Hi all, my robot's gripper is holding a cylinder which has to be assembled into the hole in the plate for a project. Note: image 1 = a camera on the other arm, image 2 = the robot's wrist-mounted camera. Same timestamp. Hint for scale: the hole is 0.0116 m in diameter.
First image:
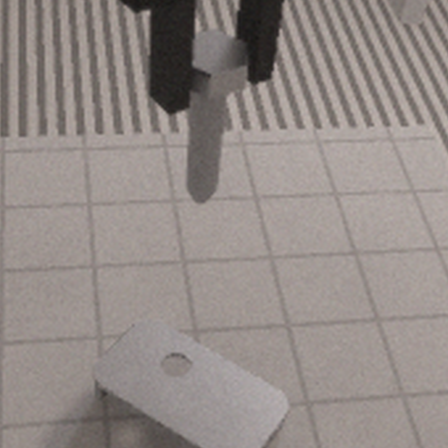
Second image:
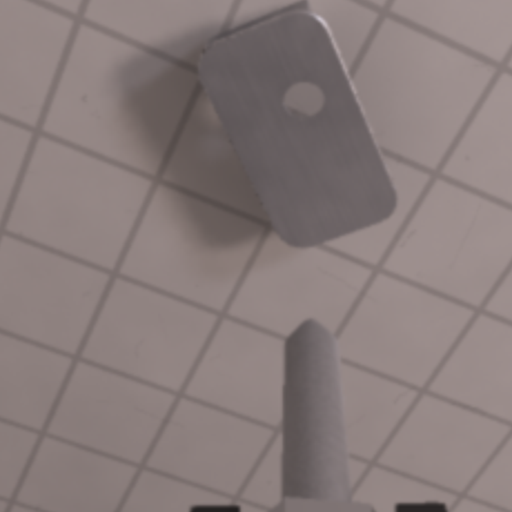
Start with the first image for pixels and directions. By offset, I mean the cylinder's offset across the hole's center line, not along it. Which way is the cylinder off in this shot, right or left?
It's off to the right.

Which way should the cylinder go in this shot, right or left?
It should go left.

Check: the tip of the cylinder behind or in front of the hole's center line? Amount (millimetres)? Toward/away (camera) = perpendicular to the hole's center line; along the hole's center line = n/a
In front, 5.5 mm

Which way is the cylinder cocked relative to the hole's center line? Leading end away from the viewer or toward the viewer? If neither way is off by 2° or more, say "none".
none
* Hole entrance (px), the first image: (176, 365)
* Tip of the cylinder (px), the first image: (200, 200)
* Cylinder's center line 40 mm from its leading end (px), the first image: (210, 80)
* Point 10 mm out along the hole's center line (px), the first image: (177, 349)
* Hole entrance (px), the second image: (304, 101)
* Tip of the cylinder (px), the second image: (310, 326)
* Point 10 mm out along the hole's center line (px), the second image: (304, 115)
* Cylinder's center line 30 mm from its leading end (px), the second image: (315, 470)
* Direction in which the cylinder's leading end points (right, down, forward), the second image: [0.00, -0.39, 0.92]
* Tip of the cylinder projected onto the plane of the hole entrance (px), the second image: (303, 122)
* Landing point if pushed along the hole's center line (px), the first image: (185, 377)

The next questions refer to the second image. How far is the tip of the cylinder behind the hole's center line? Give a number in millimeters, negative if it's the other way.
6.7
